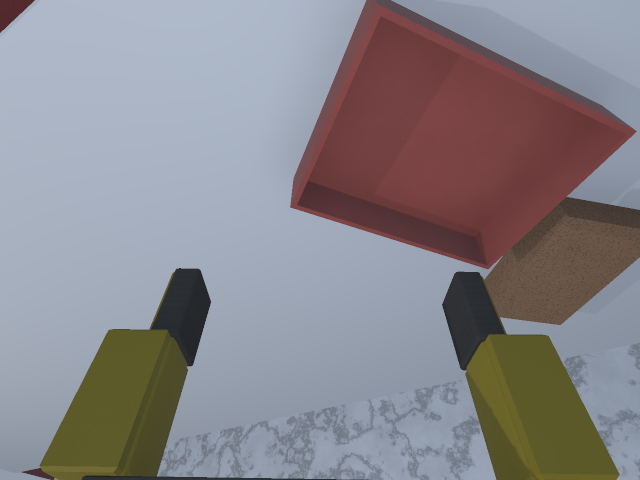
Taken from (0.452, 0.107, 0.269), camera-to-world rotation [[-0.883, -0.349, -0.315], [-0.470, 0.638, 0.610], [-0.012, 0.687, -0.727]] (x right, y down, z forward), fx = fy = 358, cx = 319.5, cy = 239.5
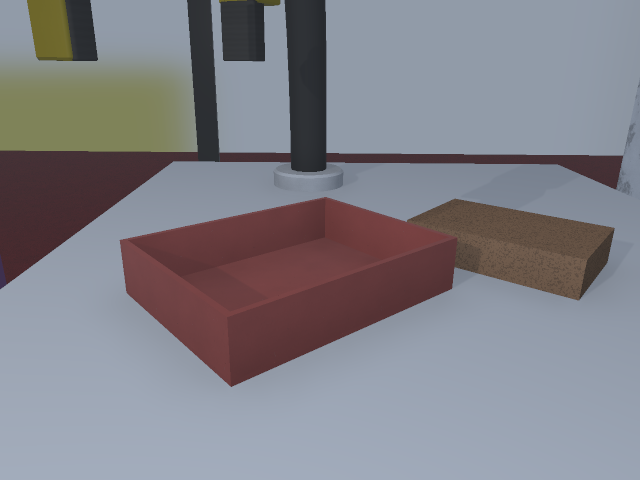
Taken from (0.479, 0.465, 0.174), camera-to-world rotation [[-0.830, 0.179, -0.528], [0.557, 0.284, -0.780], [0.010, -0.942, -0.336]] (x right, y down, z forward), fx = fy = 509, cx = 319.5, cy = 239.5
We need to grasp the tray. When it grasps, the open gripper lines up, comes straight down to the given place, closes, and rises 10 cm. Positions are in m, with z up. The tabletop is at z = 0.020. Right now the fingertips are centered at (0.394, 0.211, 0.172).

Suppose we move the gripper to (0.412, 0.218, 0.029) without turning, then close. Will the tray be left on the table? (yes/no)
no

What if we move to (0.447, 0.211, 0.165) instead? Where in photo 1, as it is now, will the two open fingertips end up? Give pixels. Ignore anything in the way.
(78, 230) and (338, 233)

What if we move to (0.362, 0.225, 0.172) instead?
(264, 322) and (480, 325)
